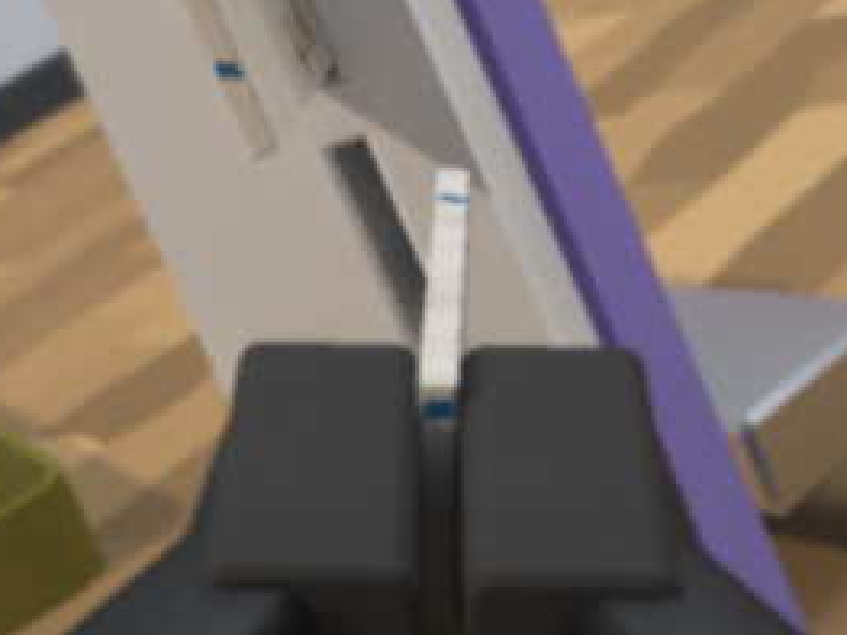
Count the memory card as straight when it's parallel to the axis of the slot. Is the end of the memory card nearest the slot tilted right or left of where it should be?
left
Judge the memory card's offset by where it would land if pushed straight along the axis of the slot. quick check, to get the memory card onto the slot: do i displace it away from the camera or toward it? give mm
away from the camera, 3.9 mm
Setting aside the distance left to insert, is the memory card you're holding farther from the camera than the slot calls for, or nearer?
Nearer
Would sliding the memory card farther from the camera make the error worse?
No
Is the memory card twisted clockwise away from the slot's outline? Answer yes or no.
Yes
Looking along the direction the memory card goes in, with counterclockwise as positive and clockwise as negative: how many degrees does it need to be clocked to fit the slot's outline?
23°
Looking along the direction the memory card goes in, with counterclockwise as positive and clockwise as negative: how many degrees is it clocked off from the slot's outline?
-23°
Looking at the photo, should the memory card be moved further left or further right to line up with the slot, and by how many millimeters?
Further left, 4.0 mm
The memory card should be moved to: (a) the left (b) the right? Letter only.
a
